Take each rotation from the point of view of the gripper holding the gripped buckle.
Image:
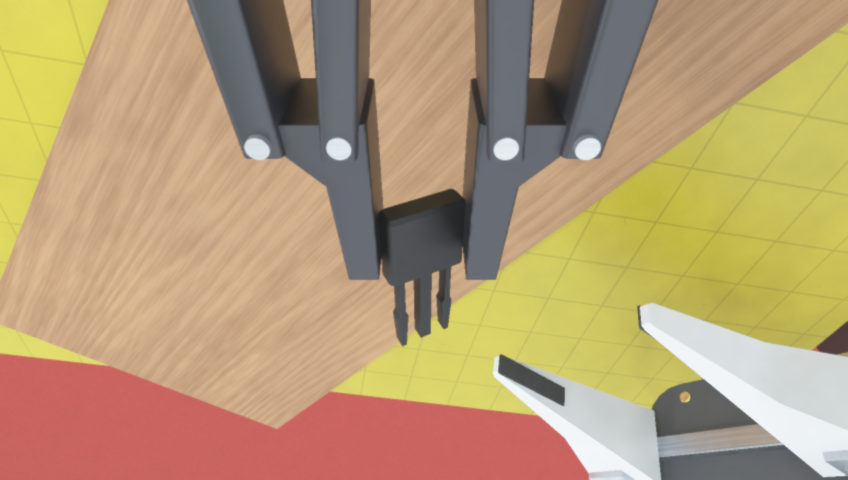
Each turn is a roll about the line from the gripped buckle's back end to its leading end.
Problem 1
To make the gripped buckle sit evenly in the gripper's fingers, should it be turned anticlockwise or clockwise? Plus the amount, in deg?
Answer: 27.0° clockwise
